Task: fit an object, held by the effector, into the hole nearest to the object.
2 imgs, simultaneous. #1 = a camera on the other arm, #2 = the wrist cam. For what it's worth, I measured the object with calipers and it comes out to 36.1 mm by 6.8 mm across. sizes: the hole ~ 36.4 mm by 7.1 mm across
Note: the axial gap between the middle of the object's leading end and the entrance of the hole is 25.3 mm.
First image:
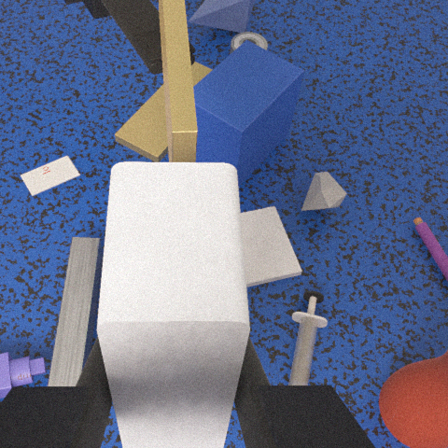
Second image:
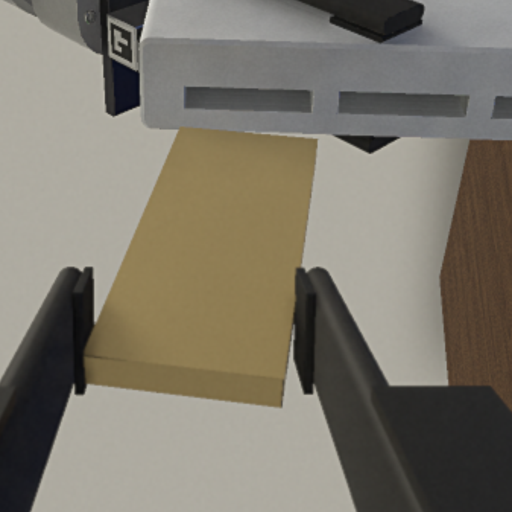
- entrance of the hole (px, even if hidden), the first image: (186, 241)
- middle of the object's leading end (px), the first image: (183, 172)
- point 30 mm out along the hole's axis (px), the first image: (185, 161)
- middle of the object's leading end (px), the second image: (248, 143)
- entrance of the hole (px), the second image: (248, 100)
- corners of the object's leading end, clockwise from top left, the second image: (180, 126), (318, 138), (316, 161), (180, 149)
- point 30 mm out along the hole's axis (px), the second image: (247, 155)
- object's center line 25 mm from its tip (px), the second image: (234, 191)
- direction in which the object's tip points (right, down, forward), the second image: [0.15, -0.51, 0.85]
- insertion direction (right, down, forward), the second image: [0.04, -0.57, 0.82]
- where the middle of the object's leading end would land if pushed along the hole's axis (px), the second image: (248, 98)
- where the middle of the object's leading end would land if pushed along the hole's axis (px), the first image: (184, 241)
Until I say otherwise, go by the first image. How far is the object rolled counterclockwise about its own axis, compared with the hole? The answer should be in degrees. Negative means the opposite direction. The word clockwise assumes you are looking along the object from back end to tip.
0
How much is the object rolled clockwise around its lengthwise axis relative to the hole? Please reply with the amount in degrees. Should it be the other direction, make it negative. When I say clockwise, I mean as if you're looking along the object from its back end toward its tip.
0
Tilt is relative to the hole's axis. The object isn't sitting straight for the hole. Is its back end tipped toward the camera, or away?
Toward
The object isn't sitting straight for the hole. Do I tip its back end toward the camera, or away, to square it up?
Away
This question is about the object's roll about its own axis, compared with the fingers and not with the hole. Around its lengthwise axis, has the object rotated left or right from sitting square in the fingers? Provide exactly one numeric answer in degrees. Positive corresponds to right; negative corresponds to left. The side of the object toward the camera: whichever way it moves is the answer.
0
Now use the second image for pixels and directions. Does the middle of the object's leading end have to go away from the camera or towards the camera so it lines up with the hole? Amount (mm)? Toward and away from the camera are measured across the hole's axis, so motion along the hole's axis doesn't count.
0.6 mm away
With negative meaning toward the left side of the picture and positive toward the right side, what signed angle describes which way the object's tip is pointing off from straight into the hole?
+7°
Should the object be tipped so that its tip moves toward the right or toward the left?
Its tip should move toward the left.
